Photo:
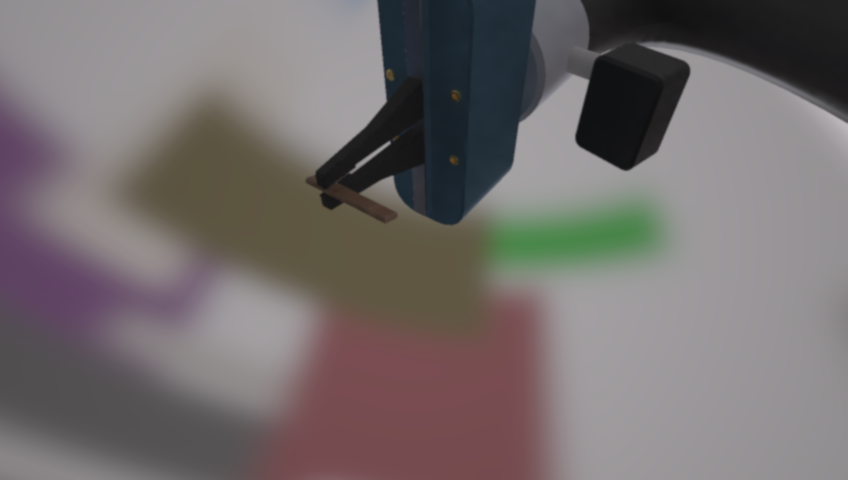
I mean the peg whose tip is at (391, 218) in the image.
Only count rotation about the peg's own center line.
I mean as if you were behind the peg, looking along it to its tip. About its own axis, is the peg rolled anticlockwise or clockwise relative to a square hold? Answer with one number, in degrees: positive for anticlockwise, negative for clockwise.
20
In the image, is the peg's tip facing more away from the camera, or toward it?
toward
